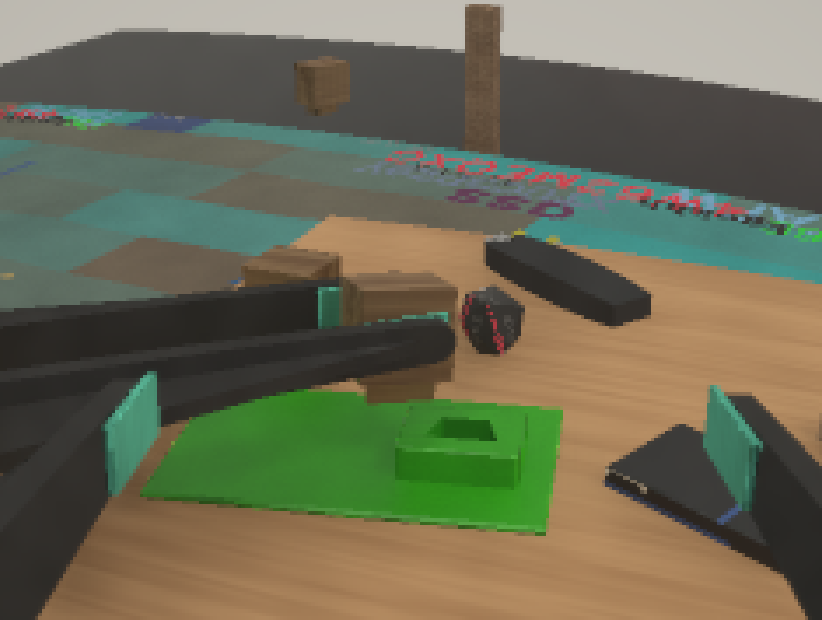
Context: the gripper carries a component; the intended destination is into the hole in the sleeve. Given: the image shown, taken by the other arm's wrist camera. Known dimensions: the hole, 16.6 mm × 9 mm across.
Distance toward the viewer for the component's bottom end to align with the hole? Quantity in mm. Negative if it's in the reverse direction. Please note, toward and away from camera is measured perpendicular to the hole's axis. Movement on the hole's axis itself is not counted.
1
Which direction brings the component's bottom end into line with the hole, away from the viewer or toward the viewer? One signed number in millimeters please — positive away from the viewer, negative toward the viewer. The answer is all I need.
-1
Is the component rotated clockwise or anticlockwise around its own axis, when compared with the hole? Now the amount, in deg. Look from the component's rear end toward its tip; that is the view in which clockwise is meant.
28.2° anticlockwise
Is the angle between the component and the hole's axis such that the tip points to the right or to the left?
left
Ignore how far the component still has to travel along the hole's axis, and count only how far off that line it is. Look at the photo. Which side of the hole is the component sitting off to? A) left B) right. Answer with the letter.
A
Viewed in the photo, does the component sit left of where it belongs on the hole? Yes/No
Yes
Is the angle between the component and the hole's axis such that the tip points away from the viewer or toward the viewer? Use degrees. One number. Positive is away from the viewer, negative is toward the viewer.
-10.7
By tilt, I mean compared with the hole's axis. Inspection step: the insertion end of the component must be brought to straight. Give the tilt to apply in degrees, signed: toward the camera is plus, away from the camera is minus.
-10.7°
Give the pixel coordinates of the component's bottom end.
(394, 396)
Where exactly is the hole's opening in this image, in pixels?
(463, 428)
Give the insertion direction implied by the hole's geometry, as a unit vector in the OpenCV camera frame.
[0.01, 0.85, 0.53]
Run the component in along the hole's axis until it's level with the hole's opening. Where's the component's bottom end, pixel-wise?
(395, 426)
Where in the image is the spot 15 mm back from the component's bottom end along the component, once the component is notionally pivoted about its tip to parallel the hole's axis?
(393, 336)
